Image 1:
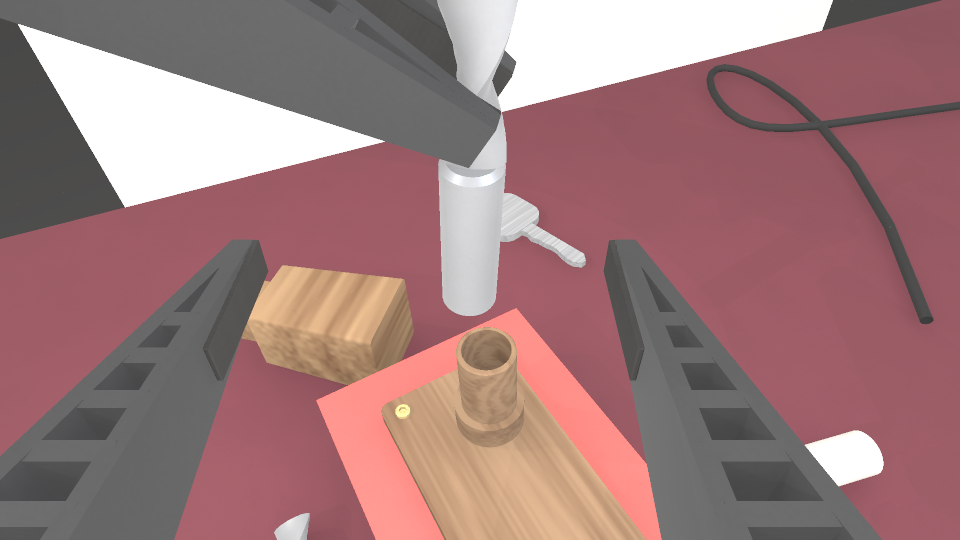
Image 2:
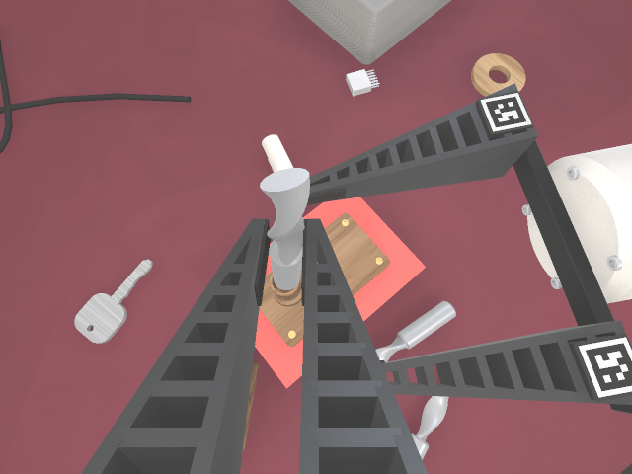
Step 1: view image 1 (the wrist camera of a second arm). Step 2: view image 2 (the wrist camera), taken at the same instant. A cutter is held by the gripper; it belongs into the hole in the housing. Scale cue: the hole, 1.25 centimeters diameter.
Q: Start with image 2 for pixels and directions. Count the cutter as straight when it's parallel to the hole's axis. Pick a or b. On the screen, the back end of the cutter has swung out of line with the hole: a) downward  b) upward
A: b

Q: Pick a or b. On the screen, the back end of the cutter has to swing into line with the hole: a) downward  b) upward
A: a

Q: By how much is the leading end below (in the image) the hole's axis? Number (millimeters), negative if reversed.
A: 2.6

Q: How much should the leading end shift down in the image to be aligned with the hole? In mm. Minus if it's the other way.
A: -2.6

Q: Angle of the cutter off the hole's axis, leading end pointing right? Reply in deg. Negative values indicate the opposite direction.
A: -4
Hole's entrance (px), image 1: (486, 349)
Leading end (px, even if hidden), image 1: (469, 297)
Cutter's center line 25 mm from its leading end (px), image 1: (471, 214)
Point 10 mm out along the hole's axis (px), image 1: (484, 323)
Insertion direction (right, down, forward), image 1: [0.04, 0.71, 0.70]
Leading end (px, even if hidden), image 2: (286, 278)
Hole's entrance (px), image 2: (284, 280)
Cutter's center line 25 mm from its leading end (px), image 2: (286, 260)
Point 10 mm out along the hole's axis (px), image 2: (282, 276)
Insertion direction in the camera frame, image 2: [0.00, 0.29, 0.96]
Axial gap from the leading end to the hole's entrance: 21.3 mm
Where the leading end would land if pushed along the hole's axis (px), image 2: (289, 285)
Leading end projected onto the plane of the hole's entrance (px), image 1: (473, 357)

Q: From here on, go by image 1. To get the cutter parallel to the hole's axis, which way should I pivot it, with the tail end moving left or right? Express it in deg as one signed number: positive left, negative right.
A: 4

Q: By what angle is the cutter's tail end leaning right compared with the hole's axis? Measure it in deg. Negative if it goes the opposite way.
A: 4
